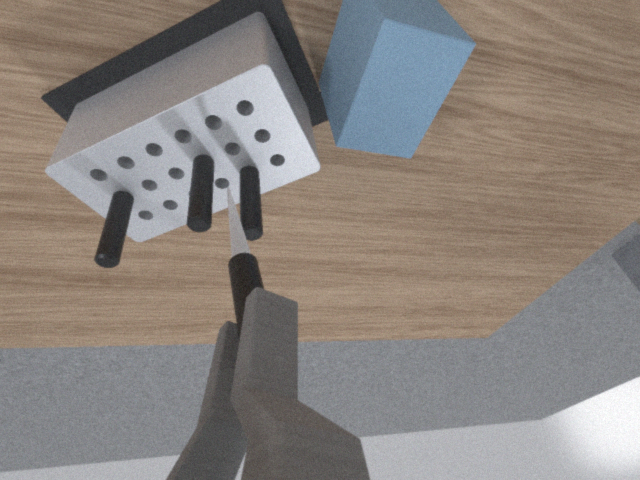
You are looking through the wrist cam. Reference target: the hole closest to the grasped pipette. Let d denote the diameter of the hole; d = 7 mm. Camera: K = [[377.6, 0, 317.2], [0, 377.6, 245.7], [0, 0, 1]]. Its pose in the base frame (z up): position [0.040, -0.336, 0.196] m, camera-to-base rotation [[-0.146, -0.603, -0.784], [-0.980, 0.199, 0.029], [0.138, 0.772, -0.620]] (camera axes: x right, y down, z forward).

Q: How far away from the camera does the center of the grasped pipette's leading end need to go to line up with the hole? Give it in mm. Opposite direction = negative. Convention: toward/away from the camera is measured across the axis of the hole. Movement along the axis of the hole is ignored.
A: -4.8
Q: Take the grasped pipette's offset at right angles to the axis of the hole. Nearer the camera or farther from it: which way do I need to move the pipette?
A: Nearer the camera.
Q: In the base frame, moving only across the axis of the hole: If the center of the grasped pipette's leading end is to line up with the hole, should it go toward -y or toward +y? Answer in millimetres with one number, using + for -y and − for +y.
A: 3.1
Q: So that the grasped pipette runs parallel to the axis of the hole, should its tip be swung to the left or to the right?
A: Right
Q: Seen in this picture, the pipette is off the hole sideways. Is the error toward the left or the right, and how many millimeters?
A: Toward the left, 1.7 mm
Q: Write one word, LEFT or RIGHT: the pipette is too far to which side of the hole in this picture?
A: LEFT
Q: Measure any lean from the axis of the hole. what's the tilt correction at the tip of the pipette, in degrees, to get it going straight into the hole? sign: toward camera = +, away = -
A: +14°
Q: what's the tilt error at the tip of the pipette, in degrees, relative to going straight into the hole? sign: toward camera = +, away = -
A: -14°
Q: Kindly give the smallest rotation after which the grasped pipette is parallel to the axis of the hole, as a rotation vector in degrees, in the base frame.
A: [-10, -11, 0]
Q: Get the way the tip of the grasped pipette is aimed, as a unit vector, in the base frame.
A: [-0.19, 0.17, -0.97]
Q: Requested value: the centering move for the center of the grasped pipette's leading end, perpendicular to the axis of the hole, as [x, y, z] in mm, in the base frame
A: [4.0, -3.1, 0.0]
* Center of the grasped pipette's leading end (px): (228, 189)
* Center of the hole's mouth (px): (232, 148)
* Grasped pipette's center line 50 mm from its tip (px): (243, 265)
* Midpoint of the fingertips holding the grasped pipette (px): (256, 317)
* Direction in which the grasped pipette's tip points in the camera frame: [-0.27, -0.60, 0.76]
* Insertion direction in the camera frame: [-0.14, -0.77, 0.62]
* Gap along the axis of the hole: 21.0 mm
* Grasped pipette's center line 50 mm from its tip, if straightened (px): (227, 290)
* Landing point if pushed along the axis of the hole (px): (228, 157)
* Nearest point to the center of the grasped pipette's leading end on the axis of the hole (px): (232, 180)
